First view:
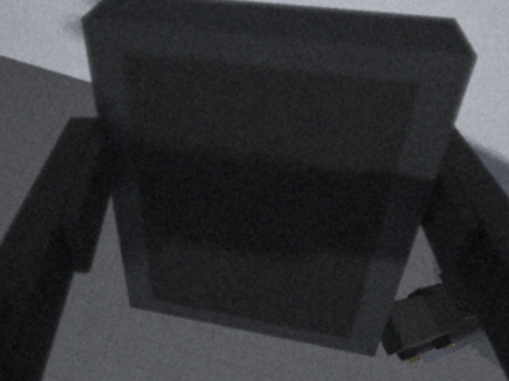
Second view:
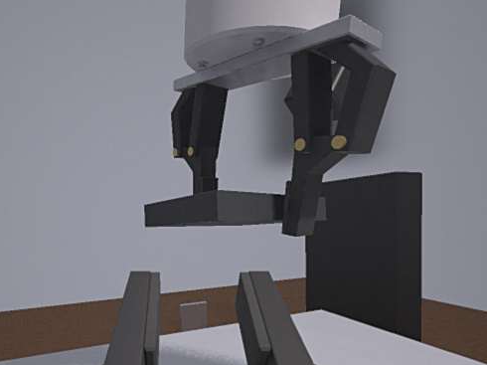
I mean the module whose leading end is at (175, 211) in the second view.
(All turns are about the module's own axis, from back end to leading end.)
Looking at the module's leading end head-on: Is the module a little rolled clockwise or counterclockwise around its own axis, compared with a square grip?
Counterclockwise
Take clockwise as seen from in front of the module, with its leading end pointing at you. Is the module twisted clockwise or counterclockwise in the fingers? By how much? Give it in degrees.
Counterclockwise, 11°
